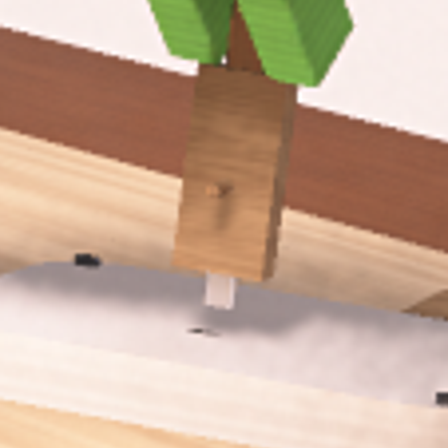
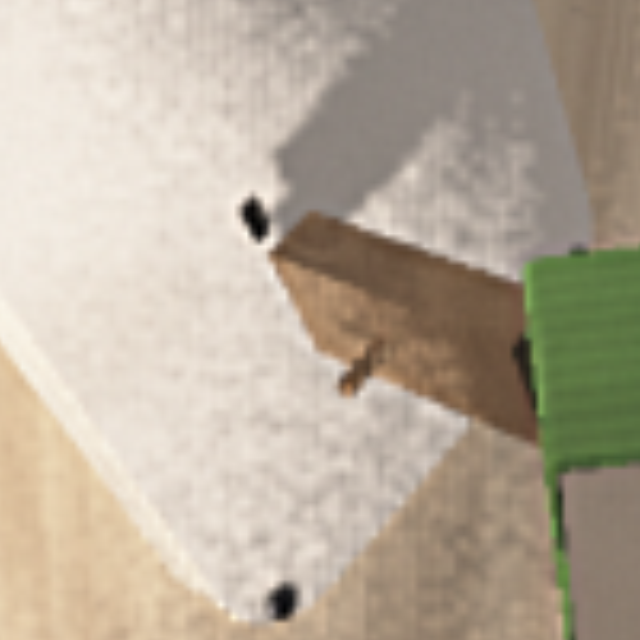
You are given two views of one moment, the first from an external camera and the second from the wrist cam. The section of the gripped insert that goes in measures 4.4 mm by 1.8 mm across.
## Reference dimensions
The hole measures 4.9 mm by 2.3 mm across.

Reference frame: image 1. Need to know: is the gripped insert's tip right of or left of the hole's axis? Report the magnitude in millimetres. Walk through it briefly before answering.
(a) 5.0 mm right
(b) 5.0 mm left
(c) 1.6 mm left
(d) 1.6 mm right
Tip at (218, 305), hole at (203, 332)
Gap along the axis ≈ 4.5 mm
Pushed straight in, it lands at (214, 337)
Its miss has a component of 11.6 px right
Scale that way ≈ 7.15 px/mm
Offset = 11.6 / 7.15 = 1.6 mm
Answer: d
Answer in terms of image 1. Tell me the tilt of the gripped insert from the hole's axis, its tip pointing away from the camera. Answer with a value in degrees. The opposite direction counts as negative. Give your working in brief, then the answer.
If it were straight, the gripped insert would be seen about 80° from end-on
It's seen about 80° from end-on
Its back end leans 80 - 80 = 0°
Answer: 0
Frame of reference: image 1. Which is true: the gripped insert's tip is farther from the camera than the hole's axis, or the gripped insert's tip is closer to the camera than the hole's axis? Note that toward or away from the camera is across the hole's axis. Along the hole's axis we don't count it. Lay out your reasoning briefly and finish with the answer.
Image 1: tip at (218, 305), hole at (203, 332)
Image 2: tip at (278, 268), hole at (256, 219)
Let g be the gap along the axis, d the offset away from image 1's camera, and s the offset to the right in image 1
s ≈ 1.6 mm
In image 1 it looks 3.9 mm out along the axis: 0.98 g + 0.17 d = 3.9
In image 2 it looks 3.7 mm across the axis (down is positive): -0.96 d + 0.29 s = 3.7
Solving: g = 4.6 mm, d = -3.4 mm
Answer: closer
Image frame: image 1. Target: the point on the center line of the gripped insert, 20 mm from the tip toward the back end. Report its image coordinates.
(236, 163)
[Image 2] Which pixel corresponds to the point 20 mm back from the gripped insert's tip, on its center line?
(433, 329)
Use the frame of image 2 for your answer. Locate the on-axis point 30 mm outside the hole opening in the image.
(490, 305)
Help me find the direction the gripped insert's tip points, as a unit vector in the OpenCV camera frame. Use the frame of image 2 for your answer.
[-0.72, -0.34, 0.60]
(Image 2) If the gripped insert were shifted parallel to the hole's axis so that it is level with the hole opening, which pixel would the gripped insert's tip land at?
(247, 256)
